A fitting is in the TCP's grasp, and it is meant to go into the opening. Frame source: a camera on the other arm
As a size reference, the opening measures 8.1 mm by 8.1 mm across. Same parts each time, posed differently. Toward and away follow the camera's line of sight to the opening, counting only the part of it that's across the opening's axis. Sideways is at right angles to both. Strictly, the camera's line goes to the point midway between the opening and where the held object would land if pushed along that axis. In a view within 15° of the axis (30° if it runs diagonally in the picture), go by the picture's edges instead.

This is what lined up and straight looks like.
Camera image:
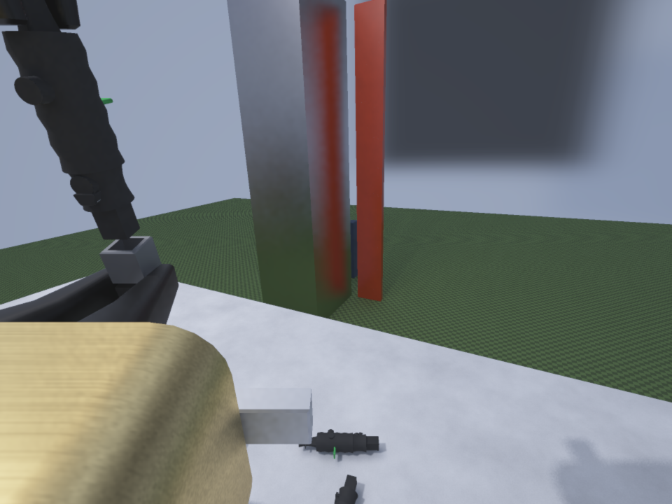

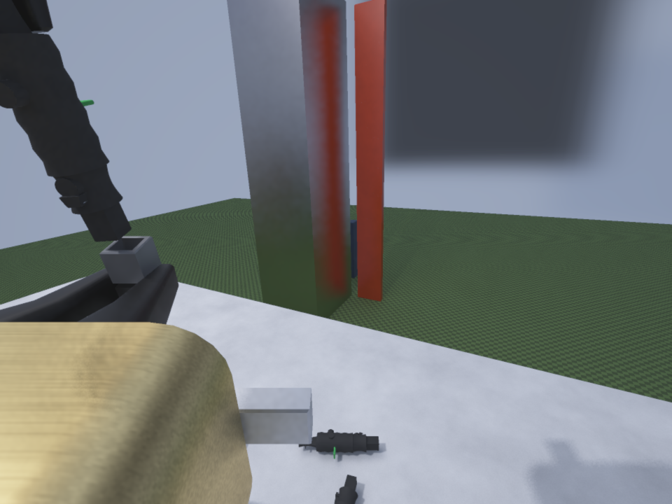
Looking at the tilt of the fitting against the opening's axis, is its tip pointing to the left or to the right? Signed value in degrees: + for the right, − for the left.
+4

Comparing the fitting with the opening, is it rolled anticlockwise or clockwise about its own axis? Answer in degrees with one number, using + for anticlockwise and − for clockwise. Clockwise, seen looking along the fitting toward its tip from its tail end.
0

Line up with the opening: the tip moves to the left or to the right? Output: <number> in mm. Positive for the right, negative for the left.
+2.3

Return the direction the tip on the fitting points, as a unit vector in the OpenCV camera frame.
[0.08, 0.84, 0.53]

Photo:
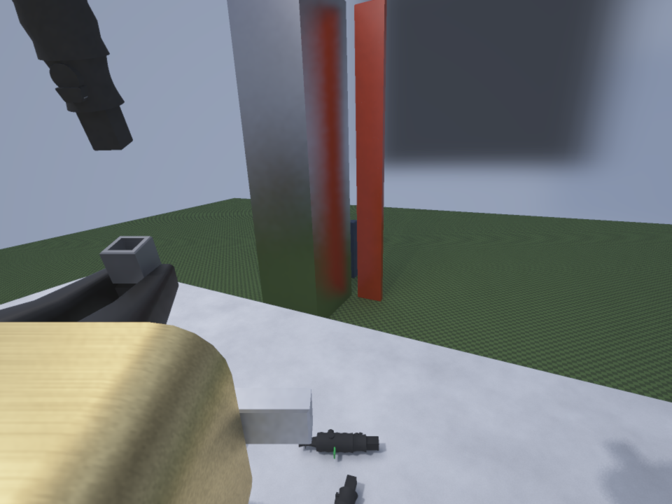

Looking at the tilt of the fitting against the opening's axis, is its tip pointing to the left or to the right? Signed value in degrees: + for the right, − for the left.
+4

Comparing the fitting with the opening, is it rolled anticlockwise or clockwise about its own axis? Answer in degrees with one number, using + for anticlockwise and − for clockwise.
+4

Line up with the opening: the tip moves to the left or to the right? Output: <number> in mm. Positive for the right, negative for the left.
-6.5

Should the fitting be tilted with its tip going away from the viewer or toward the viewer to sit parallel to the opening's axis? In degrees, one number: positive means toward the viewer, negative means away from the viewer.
+5

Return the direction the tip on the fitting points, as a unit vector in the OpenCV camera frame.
[0.00, 0.79, 0.62]

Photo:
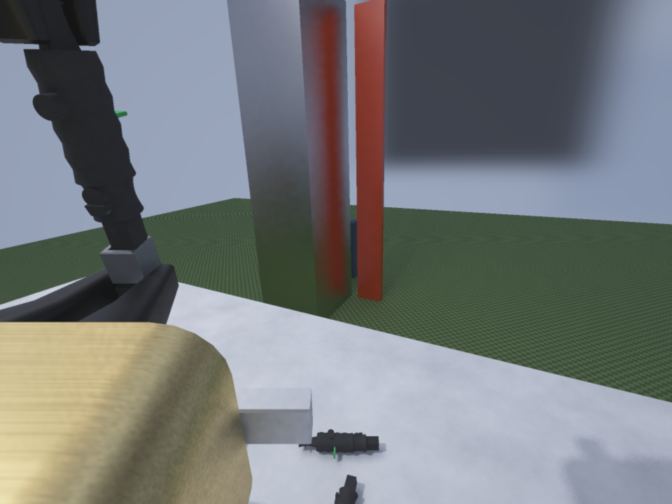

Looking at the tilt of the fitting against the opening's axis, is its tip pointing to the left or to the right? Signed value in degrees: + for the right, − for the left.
-1

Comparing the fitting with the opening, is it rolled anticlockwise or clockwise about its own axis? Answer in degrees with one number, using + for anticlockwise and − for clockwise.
-2

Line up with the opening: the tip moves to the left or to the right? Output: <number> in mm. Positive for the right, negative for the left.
-1.2

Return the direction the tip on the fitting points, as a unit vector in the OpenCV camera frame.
[-0.03, 0.85, 0.53]

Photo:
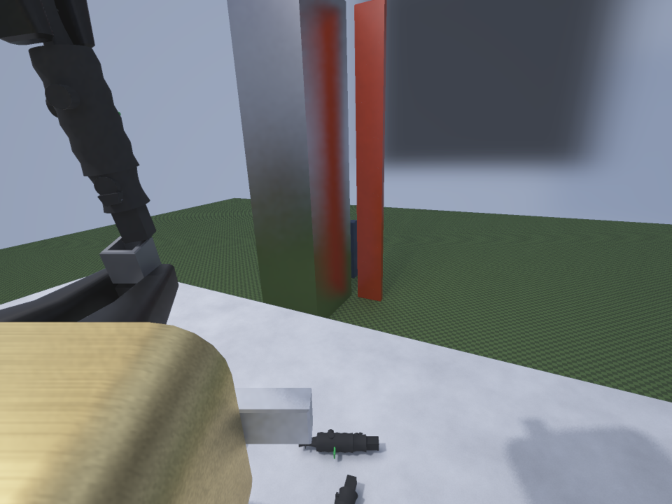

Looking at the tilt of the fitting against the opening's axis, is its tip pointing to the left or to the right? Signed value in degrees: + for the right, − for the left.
+2

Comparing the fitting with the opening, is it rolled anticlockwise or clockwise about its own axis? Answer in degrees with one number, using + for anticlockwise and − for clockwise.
+10

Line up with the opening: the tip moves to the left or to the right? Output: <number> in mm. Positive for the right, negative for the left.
-4.7

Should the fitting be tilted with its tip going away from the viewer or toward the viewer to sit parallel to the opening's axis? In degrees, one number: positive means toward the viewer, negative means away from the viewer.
-9

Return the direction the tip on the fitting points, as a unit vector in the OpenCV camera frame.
[0.12, 0.89, 0.43]

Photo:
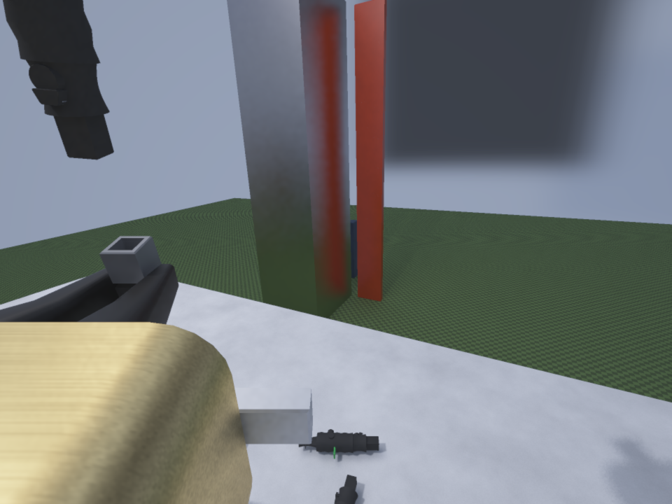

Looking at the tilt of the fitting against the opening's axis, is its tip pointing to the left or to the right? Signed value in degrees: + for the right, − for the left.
-4

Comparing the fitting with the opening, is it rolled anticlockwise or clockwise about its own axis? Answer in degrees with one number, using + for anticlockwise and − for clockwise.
0

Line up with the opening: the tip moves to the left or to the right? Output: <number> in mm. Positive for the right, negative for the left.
-0.3

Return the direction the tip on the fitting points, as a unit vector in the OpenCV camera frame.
[-0.08, 0.85, 0.52]

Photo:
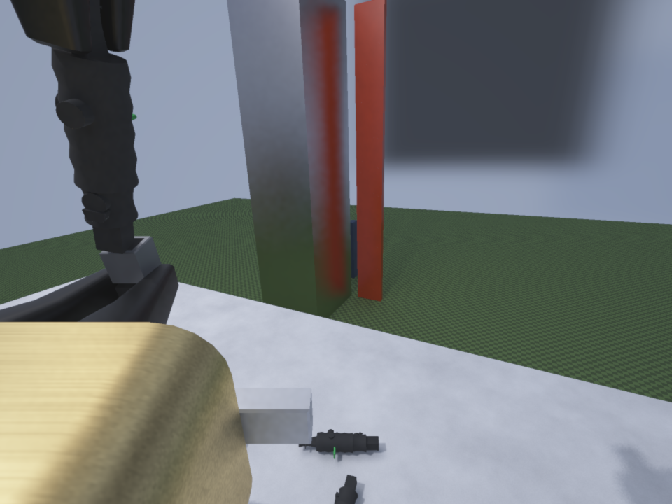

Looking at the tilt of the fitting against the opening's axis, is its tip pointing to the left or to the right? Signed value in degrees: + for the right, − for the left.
-11

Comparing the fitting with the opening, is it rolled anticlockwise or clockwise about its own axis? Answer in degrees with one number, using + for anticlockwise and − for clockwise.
+3

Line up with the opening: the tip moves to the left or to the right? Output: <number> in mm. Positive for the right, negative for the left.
+2.8

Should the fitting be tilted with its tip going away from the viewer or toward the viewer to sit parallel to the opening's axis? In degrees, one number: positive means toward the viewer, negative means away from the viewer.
+11

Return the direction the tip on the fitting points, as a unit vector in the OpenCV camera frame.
[-0.26, 0.81, 0.53]
